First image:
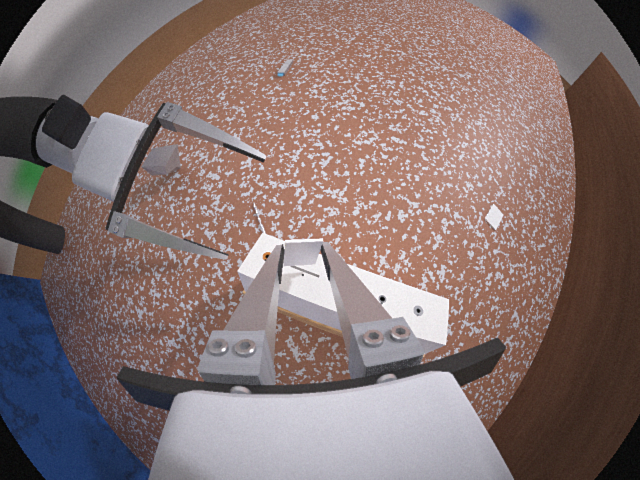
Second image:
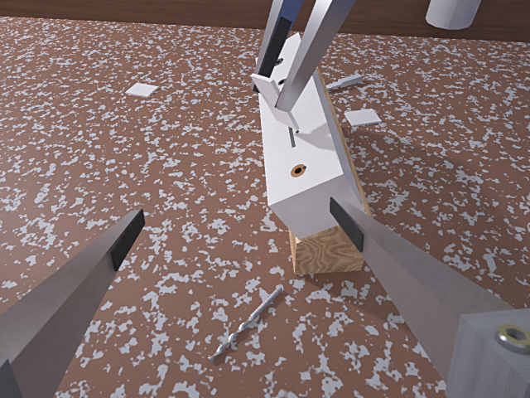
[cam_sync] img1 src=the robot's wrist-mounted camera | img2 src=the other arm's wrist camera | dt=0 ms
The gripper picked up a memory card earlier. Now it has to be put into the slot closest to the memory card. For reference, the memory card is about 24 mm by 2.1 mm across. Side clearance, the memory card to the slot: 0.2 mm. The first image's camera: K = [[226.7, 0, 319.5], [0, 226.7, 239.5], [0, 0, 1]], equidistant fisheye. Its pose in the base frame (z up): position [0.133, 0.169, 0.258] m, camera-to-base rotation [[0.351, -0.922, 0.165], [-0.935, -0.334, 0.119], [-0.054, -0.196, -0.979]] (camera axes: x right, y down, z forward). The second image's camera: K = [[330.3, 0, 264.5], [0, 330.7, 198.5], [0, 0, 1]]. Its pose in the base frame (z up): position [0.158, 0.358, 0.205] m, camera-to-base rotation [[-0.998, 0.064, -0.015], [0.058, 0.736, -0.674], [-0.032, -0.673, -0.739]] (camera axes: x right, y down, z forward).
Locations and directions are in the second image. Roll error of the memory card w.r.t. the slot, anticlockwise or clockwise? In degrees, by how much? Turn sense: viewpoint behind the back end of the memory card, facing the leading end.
30° anticlockwise
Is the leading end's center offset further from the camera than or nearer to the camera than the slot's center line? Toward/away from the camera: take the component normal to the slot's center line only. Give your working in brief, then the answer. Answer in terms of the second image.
The second image: leading end at [287, 124], slot at [291, 134]
The first image: leading end at [299, 264], slot at [304, 271]
Let g be the gap along the axis, d the offset away from the second image's camera, and s the offset to the right in the second image
s ≈ 1.4 mm
In the second image it looks 6.2 mm out along the axis: 0.82 g + 0.58 d = 6.2
In the first image it looks -4.7 mm across the axis (right is positive): 1.0 d - 0.04 s = -4.7
Solving: g = 10.8 mm, d = -4.6 mm
Final answer: nearer
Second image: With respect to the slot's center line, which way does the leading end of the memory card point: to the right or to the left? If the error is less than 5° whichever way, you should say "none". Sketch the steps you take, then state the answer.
Leading end at [287, 124]
30 mm back along its center line: [263, 80]
If it were straight, that would be at [261, 83]
The difference has a component of 3.4 px to the right
At about 1.95 px/mm, that's 3.4 / 1.95 = 1.7 mm
Its back end leans asin(1.7 / 30) = 3° that way, so its leading end points to the left
Final answer: none
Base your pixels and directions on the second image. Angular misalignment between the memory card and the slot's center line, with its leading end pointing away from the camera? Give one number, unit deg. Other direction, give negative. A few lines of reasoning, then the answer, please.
If it were straight, the memory card would be seen about 57° from end-on
It's seen about 60° from end-on
Its back end leans 60 - 57 = 3° further from the camera, so its leading end points nearer to the camera
Final answer: -3
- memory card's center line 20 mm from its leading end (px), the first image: [302, 250]
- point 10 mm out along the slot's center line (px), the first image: [305, 264]
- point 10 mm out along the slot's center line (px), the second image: [283, 123]
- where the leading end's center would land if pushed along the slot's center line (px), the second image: [295, 137]
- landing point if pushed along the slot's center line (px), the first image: [298, 271]
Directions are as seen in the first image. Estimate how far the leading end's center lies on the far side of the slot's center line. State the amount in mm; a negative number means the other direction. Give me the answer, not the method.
-1.1
